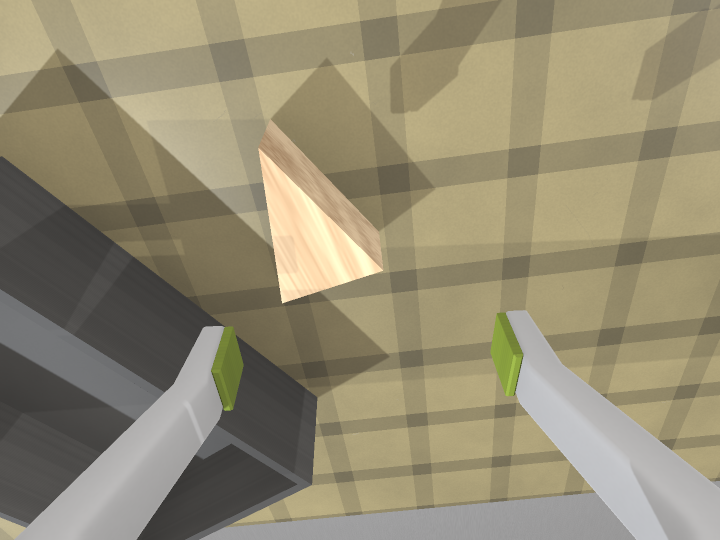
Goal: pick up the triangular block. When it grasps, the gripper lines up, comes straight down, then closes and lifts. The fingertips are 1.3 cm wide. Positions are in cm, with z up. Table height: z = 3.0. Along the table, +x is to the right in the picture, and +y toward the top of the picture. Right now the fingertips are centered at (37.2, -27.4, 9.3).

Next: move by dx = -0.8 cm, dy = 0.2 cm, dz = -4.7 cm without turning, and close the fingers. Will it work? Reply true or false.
true

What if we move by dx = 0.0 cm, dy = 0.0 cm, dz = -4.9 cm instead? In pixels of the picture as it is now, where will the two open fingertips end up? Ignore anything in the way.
(266, 240) and (454, 230)

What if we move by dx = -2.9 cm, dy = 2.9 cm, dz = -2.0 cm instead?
(115, 200) and (371, 187)

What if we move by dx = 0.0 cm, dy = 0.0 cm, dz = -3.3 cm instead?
(259, 269) and (464, 258)

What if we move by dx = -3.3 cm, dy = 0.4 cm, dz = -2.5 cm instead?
(136, 275) and (356, 264)

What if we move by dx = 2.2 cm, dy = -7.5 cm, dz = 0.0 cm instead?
(337, 505) and (520, 496)

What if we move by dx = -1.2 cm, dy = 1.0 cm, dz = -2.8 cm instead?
(209, 248) and (429, 236)

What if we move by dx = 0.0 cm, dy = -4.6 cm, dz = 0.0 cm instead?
(261, 455) and (467, 445)
